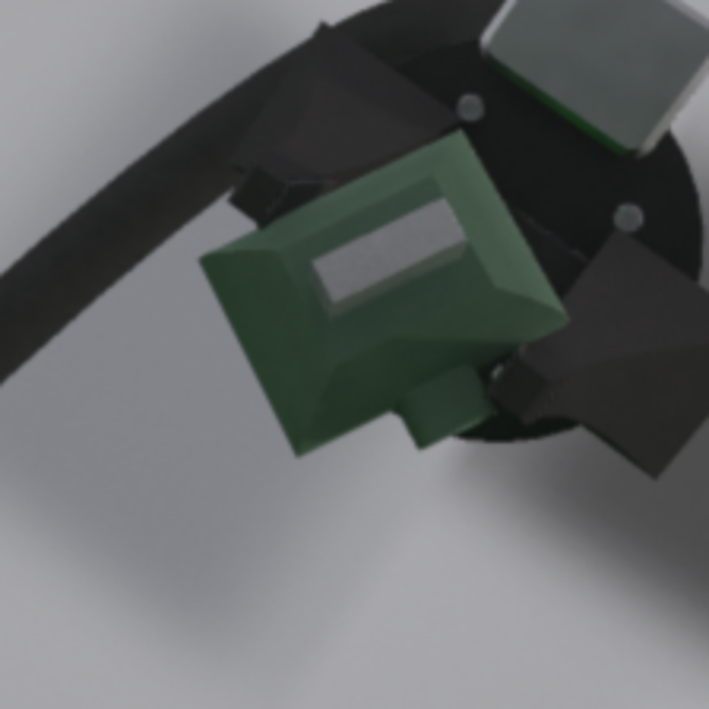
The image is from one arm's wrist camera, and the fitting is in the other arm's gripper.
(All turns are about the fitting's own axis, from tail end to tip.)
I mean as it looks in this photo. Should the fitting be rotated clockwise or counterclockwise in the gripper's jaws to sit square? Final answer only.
Counterclockwise
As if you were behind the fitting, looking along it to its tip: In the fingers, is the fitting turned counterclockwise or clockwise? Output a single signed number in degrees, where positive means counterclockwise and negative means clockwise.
25
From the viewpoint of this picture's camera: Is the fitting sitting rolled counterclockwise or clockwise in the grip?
Clockwise
